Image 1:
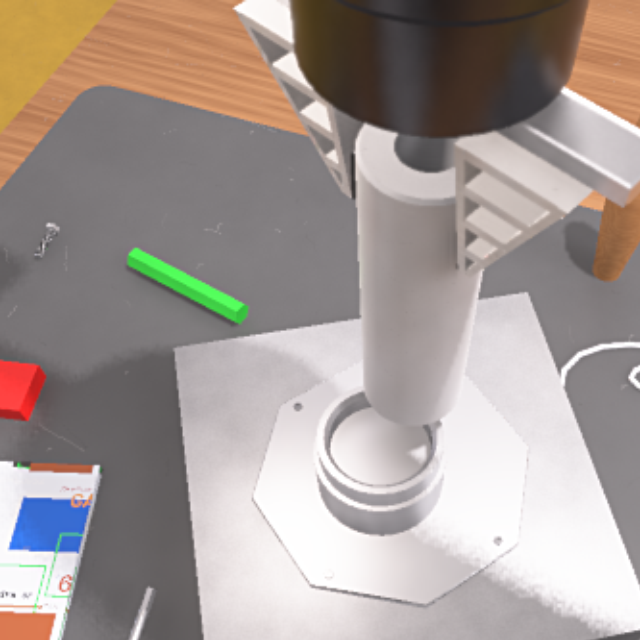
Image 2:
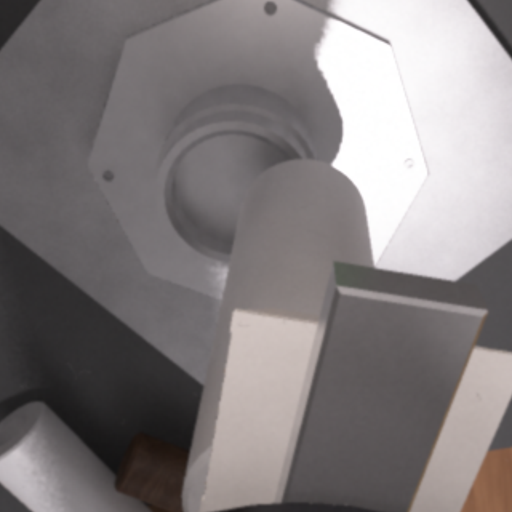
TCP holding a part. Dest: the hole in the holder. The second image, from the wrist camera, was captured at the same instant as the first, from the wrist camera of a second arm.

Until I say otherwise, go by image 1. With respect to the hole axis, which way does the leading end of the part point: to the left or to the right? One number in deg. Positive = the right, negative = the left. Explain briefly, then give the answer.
Leading end at (412, 382)
50 mm back along its center line: (418, 303)
If it were straight, that would be at (418, 298)
The difference has a component of 0.3 px to the right
At about 2.98 px/mm, that's 0.3 / 2.98 = 0.1 mm
Its back end leans asin(0.1 / 50) = 0° that way
Answer: 0

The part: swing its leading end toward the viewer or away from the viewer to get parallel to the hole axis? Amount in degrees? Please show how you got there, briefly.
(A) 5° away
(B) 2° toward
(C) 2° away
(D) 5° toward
If it were straight, the part would be seen about 34° from end-on
It's seen about 32° from end-on
Its back end leans 34 - 32 = 2° toward the viewer, so its leading end points away from the viewer
Answer: B

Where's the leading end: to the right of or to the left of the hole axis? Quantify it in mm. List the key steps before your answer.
Leading end at (412, 382), hole at (380, 436)
Gap along the axis ≈ 11.9 mm
Pushed straight in, it lands at (411, 399)
Its miss has a component of 29.7 px to the right
Scale that way ≈ 2.5 px/mm
Offset = 29.7 / 2.5 = 11.9 mm
Answer: 11.9 mm right

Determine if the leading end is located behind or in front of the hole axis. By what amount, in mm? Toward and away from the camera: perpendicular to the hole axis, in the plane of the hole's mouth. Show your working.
Image 1: leading end at (412, 382), hole at (380, 436)
Image 2: leading end at (303, 219), hole at (235, 200)
Let g be the gap along the axis, d the offset away from image 1's camera, and s the offset to the right in image 1
s ≈ 11.9 mm
In image 1 it looks 21.1 mm out along the axis: 0.5 g + 0.86 d - 0.03 s = 21.1
In image 2 it looks 2.3 mm out along the axis: 0.39 g - 0.59 d + 0.7 s = 2.3
Solving: g = 11.9 mm, d = 18.1 mm
Answer: 18.1 mm behind

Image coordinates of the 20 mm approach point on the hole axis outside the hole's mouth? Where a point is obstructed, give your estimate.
(380, 409)

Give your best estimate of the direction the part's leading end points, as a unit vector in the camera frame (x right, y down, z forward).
[-0.03, 0.44, 0.90]

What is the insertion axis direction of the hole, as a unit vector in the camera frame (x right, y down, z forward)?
[-0.03, 0.48, 0.88]

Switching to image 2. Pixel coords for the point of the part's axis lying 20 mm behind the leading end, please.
(302, 250)

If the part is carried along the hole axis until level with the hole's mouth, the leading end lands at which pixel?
(302, 204)
